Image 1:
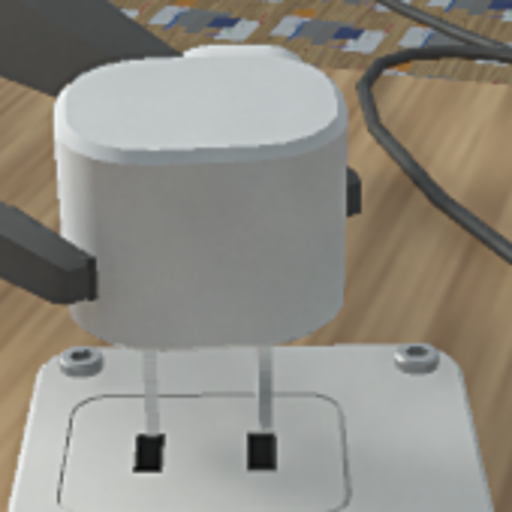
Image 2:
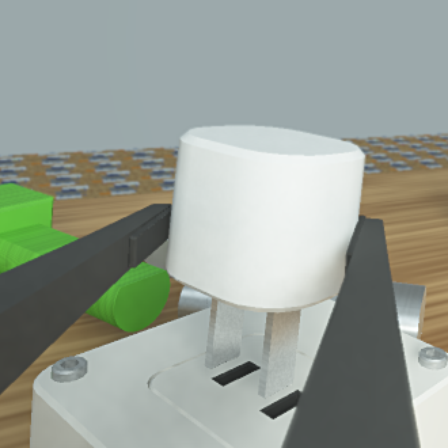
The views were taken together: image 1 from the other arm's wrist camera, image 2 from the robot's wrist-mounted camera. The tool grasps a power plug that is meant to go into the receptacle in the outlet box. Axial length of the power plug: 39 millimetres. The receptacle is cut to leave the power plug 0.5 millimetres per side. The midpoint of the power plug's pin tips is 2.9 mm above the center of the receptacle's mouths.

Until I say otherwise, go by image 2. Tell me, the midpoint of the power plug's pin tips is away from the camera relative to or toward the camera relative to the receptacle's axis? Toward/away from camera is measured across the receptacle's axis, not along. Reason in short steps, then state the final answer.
Image 2: tip at (248, 376), receptacle at (260, 388)
Image 1: tip at (208, 418), receptacle at (205, 452)
Let g be the gap along the axis, d the offset away from image 2's camera, and s the offset to the right in image 2
s ≈ -2.1 mm
In image 2 it looks 1.8 mm out along the axis: 0.86 g + 0.5 d = 1.8
In image 1 it looks 3.8 mm out along the axis: 0.84 g - 0.37 d - 0.4 s = 3.8
Solving: g = 2.9 mm, d = -1.4 mm
=> toward
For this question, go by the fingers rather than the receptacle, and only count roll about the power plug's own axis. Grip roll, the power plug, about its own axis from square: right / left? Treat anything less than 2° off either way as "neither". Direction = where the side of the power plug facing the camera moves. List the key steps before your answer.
Across its tip, its midline runs from (219, 361) to (279, 392)
Square in the fingers, that would run from (205, 371) to (290, 381)
So it's rolled about 32° left
=> left
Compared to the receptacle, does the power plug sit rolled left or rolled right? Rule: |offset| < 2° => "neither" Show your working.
Across its tip, its midline runs from (219, 361) to (279, 392)
Matched to the receptacle, that would run from (221, 360) to (276, 394)
So it's rolled about 4° right
=> right
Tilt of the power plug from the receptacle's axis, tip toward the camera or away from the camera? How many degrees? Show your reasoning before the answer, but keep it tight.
If it were straight, the power plug would be seen about 61° from end-on
It's seen about 63° from end-on
Its top leans 63 - 61 = 2° away from the camera, so its tip points toward the camera
=> 2° toward
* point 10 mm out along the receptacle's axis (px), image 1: (203, 375)
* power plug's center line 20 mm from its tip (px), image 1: (204, 265)
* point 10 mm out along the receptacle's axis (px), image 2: (264, 329)
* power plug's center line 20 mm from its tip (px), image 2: (261, 255)
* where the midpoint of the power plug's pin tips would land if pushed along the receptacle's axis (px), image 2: (246, 393)
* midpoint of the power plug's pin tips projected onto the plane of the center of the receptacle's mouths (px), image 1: (208, 440)
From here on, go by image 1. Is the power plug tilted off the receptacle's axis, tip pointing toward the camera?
no
